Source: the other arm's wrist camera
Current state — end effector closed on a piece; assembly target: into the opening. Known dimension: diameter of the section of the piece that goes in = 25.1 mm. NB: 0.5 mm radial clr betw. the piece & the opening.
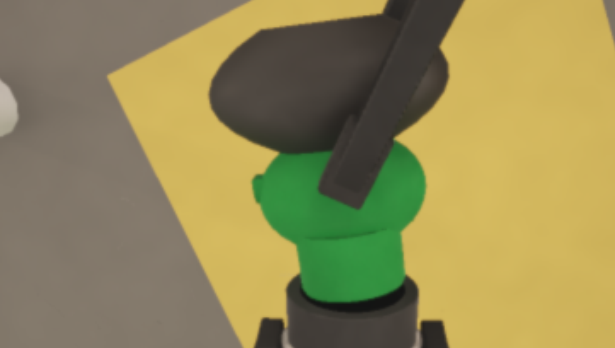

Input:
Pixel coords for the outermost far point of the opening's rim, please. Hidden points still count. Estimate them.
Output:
(352, 266)
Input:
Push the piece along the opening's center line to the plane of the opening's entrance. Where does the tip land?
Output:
(354, 292)
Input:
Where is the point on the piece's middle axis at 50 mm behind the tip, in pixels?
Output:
(325, 65)
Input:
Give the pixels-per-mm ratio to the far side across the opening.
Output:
1.8
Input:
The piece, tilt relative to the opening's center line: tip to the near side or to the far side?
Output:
near side
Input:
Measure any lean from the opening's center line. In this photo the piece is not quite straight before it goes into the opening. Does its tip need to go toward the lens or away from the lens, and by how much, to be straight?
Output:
Away from the lens, 6.5°
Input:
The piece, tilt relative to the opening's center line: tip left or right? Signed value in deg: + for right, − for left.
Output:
7.7
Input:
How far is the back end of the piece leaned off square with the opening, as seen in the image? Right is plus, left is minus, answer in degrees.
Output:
-7.7°
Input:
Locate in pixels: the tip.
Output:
(354, 283)
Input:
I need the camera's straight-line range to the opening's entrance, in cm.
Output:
18.1 cm
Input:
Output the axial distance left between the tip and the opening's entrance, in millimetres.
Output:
2.2 mm
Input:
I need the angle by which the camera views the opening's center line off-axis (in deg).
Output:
64.0 degrees
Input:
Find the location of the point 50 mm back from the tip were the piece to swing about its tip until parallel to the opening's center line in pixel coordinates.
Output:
(357, 67)
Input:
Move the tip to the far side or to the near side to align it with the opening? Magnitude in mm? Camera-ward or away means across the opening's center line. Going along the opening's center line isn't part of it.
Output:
far side, 2.3 mm
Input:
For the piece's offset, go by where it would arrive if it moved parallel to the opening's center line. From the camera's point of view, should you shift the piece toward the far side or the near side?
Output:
The far side
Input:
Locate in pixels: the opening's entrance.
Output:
(352, 288)
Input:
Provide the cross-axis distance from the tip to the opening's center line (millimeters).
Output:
2.3 mm
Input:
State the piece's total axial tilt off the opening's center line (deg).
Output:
10.1 degrees
